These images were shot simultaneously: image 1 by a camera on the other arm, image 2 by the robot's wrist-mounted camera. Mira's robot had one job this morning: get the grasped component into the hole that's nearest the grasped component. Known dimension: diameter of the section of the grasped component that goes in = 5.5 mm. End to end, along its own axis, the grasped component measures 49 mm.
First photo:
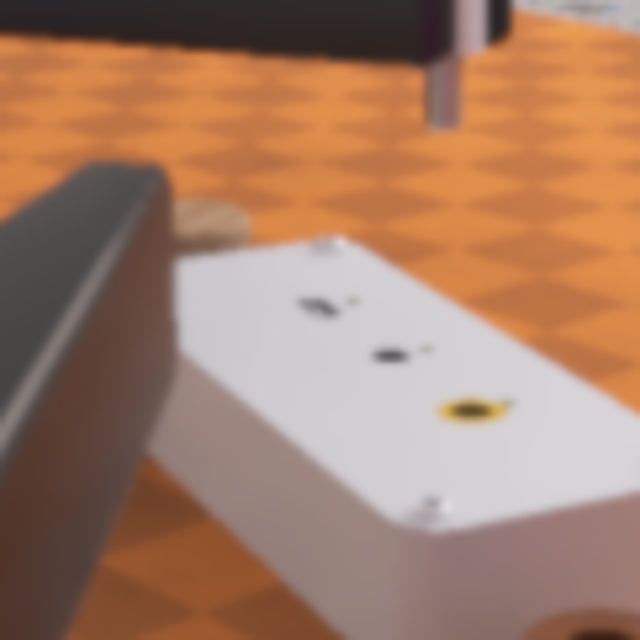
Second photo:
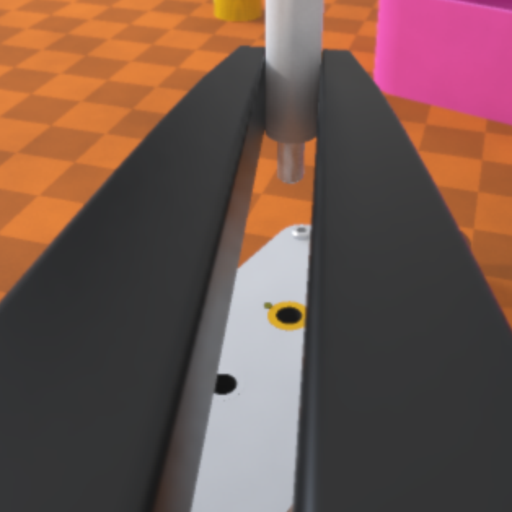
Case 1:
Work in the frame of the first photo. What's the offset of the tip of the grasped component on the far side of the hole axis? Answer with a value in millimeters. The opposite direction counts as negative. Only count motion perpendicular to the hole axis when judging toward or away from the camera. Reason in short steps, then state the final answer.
The first photo: bottom at (443,128), hole at (471,411)
The second photo: bottom at (290,178), hole at (289,315)
Let g be the gap along the axis, d the offset away from the first photo's camera, and s the offset to the right in the first photo
s ≈ -4.3 mm
In the first photo it looks 38.4 mm out along the axis: 0.93 g + 0.36 d = 38.4
In the second photo it looks -0.5 mm across the axis (right is positive): -0.86 d - 0.51 s = -0.5
Solving: g = 40.1 mm, d = 3.1 mm
Answer: +3.1
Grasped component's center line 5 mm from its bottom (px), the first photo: (443,92)
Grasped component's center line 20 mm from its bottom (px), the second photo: (292,90)
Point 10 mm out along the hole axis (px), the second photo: (290,280)
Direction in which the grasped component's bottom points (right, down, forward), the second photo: [-0.02, 0.91, 0.41]
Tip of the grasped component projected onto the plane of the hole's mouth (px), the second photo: (286,331)
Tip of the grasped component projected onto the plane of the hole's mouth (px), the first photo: (441,402)
